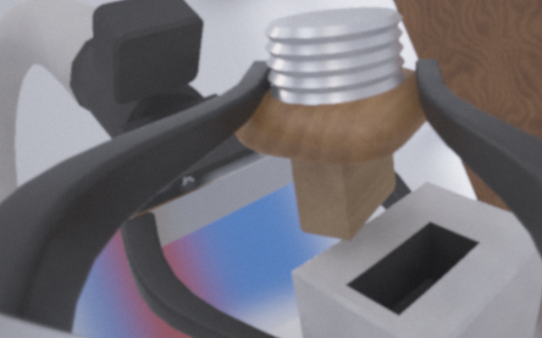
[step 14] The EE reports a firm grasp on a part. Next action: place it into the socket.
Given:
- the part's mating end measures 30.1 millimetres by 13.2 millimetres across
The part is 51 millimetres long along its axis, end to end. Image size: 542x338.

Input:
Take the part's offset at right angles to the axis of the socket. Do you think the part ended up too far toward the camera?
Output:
No
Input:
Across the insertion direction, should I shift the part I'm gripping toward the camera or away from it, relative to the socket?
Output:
I should shift it toward the camera.
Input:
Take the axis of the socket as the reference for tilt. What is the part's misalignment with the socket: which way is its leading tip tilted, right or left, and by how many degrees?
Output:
Right, 2.6 degrees
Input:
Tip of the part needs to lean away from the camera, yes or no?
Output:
Yes
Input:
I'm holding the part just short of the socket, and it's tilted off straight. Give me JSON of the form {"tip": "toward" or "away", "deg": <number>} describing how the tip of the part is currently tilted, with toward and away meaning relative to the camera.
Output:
{"tip": "toward", "deg": 7.2}
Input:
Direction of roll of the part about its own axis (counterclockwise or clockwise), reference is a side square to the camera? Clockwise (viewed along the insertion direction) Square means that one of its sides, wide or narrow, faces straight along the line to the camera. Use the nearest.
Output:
clockwise
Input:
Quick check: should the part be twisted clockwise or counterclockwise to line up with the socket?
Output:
clockwise
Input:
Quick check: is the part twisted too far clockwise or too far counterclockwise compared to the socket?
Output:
counterclockwise
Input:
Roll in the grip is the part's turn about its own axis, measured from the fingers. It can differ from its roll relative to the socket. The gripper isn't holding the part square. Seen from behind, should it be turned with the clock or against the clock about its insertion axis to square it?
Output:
It should be turned against the clock.
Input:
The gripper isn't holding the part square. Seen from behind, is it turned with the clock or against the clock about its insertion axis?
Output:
It's turned with the clock.
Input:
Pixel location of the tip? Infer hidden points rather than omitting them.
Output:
(351, 210)
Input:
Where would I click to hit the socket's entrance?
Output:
(416, 264)
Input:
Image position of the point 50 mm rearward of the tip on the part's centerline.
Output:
(333, 19)
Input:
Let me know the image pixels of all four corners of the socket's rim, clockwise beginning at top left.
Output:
(345, 285), (430, 221), (480, 242), (398, 316)
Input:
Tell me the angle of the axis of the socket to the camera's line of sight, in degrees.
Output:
48.9°
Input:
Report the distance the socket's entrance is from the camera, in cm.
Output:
13.3 cm
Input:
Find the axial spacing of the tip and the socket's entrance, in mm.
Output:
6 mm
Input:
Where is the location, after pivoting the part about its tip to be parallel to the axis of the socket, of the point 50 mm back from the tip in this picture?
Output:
(341, 24)
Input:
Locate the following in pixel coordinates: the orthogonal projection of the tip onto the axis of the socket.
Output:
(416, 244)
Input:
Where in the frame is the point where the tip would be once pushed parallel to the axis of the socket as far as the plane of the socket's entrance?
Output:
(352, 229)
